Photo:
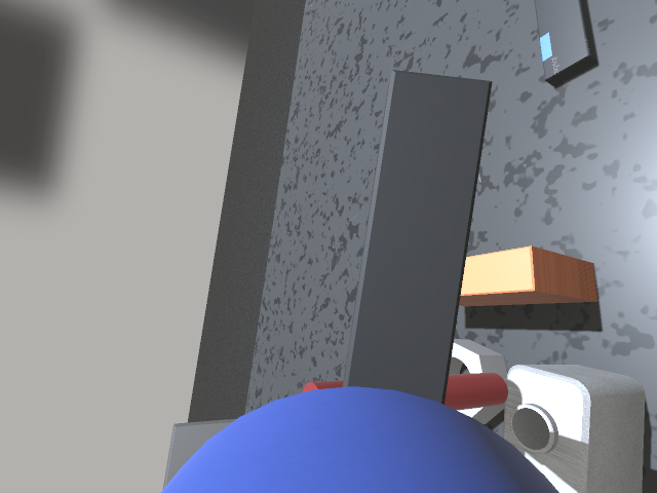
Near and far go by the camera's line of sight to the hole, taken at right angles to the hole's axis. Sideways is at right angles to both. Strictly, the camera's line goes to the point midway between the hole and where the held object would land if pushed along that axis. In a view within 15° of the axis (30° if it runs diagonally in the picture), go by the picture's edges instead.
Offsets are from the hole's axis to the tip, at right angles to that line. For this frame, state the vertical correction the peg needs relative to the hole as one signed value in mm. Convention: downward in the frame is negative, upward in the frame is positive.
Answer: -14.4 mm
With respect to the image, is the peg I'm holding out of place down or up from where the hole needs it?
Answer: up
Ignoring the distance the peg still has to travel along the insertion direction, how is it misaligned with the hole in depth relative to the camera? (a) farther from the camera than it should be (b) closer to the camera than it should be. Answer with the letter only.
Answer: a
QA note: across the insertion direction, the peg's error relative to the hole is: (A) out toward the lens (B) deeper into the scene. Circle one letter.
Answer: B
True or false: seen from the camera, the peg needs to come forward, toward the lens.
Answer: True
